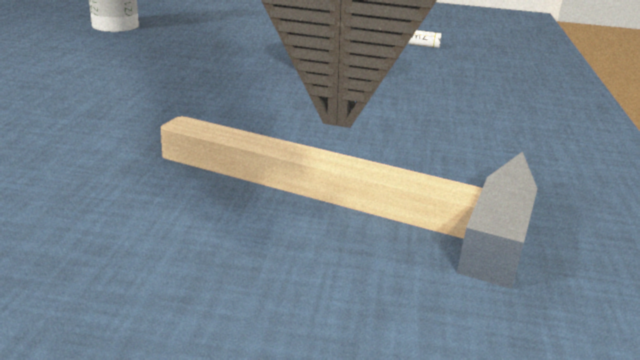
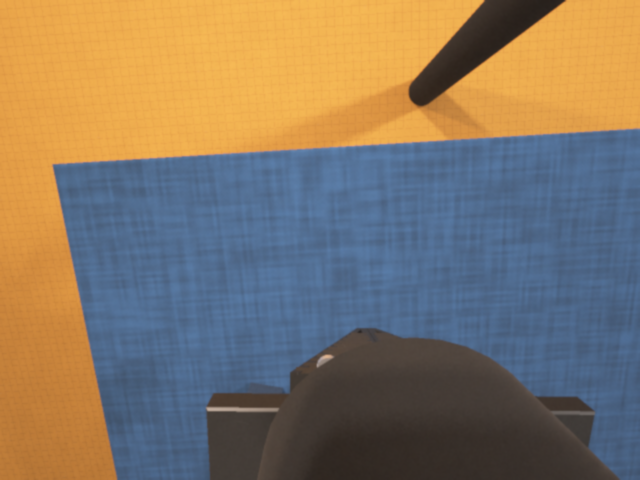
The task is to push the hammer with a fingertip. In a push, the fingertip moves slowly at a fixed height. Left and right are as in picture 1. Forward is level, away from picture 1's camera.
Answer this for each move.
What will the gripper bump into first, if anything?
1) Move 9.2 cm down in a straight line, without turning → Nothing
